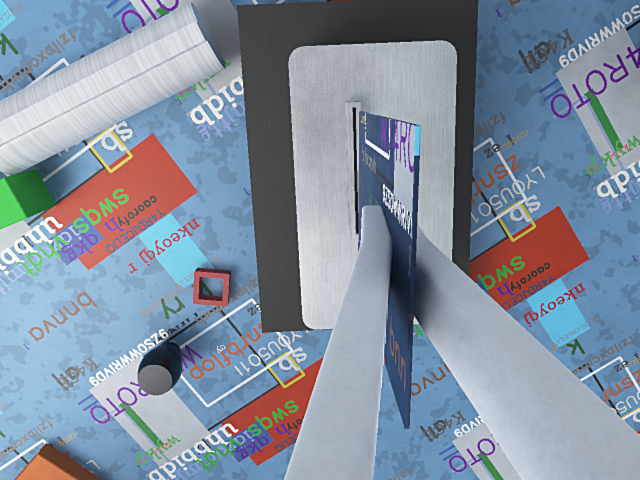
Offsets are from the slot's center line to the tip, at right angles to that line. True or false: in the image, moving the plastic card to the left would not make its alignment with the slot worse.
False
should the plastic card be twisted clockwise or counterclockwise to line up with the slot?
counterclockwise
